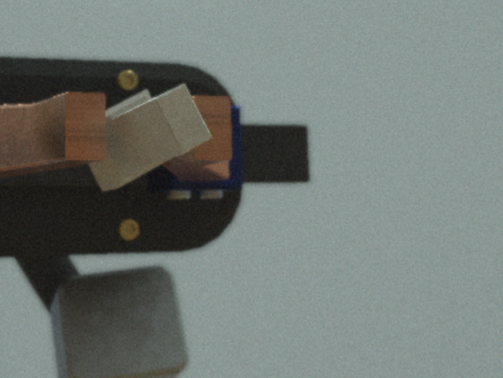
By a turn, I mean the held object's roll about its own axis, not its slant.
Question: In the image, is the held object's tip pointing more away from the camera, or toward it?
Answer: Toward

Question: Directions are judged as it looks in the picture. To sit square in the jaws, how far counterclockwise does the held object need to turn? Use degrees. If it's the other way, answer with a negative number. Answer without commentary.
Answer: -27

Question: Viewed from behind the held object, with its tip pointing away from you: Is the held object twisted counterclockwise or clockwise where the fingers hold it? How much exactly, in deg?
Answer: Clockwise, 27°
